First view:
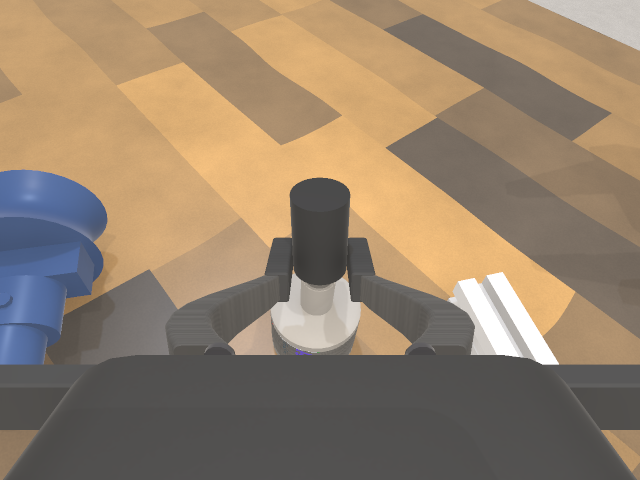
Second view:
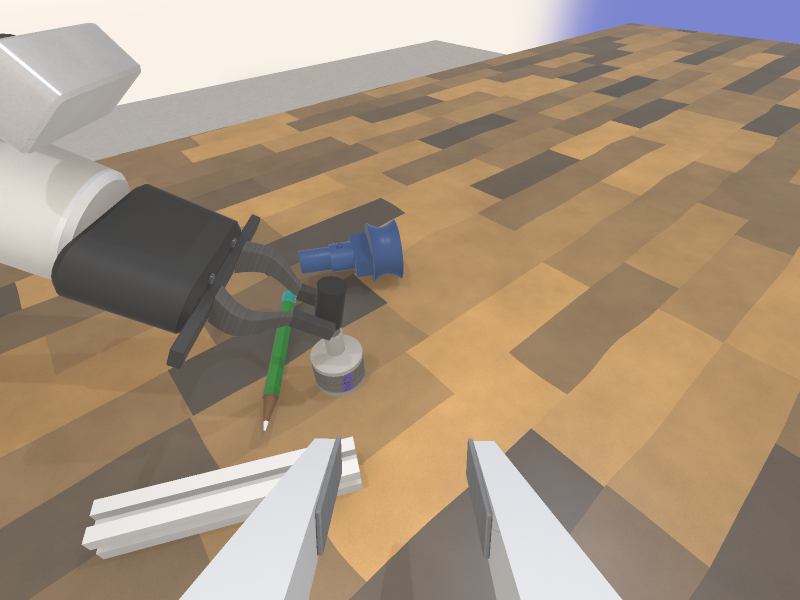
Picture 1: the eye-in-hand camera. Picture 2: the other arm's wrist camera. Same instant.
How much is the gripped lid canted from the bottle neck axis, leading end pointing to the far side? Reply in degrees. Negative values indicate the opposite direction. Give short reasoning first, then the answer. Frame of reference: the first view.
If it were straight, the gripped lid would be seen about 35° from end-on
It's seen about 47° from end-on
Its upper end leans 47 - 35 = 12° to the far side, so its leading end points to the near side
Answer: -12
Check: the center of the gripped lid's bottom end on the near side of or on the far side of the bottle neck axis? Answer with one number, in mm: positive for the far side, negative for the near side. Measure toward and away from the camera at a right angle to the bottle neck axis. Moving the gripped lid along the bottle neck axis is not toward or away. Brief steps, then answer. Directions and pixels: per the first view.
The first view: leading end at (320, 266), bottle neck at (318, 276)
The second view: leading end at (328, 322), bottle neck at (332, 331)
Let g be the gap along the axis, d the offset away from the first view's camera, and s the offset to the right in the first view
s ≈ 0.0 mm
In the first view it looks 3.0 mm out along the axis: 0.56 g + 0.83 d = 3.0
In the second view it looks 5.7 mm out along the axis: 0.7 g - 0.23 d - 0.67 s = 5.7
Solving: g = 7.6 mm, d = -1.5 mm
Answer: -1.5
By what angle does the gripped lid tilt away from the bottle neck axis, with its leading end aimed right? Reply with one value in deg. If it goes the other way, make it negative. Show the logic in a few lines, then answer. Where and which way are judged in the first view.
Leading end at (320, 266)
20 mm back along its center line: (320, 215)
If it were straight, that would be at (324, 225)
The difference has a component of 5.1 px left
At about 3.56 px/mm, that's 5.1 / 3.56 = 1.4 mm
Its upper end leans asin(1.4 / 20) = 4° that way, so its leading end points right
Answer: 4
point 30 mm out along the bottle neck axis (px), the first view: (324, 215)
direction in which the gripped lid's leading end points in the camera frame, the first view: [0.00, 0.77, 0.64]
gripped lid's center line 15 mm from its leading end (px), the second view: (330, 302)
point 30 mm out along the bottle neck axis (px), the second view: (325, 293)
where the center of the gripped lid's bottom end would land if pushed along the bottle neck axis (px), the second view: (329, 331)
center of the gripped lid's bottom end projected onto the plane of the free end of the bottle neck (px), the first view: (318, 280)
